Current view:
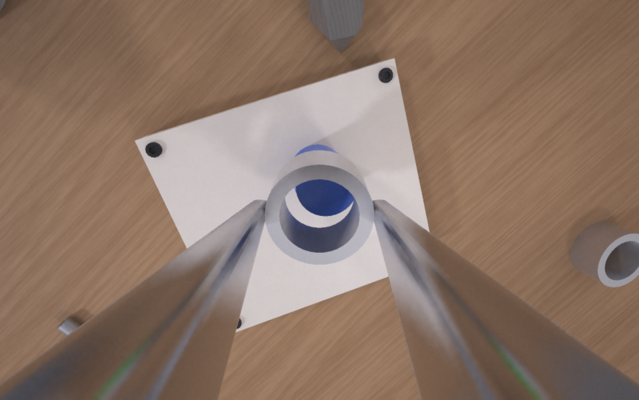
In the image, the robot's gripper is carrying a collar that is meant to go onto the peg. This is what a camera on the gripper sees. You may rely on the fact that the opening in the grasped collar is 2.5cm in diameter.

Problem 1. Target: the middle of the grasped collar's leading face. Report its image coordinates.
[319, 196]

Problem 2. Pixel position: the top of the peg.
[327, 186]

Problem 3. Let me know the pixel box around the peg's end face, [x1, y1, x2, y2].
[295, 154, 358, 216]

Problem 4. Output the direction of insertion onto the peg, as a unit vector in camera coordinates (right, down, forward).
[-0.17, -0.30, 0.94]

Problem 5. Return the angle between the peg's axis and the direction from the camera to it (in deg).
19

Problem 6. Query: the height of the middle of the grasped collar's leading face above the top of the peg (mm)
5

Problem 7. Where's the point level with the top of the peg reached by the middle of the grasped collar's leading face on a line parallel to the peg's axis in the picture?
[317, 192]

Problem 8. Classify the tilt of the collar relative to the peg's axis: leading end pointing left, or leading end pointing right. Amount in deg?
10 degrees right

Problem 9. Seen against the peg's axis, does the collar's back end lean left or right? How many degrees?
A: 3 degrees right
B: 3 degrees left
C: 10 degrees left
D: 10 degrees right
C

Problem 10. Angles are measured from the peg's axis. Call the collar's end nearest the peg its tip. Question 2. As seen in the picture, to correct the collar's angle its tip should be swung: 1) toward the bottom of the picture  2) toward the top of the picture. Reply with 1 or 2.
1

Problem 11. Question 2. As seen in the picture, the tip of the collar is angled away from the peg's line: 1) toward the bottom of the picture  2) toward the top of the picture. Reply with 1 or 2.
2

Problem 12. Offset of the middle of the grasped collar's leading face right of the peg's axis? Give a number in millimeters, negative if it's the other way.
-4

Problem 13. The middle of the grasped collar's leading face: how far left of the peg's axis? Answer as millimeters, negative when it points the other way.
+4

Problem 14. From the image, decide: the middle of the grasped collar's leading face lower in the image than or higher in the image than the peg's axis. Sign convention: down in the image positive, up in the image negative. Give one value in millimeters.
+2

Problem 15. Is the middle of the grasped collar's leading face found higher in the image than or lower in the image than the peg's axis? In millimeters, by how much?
2 mm lower
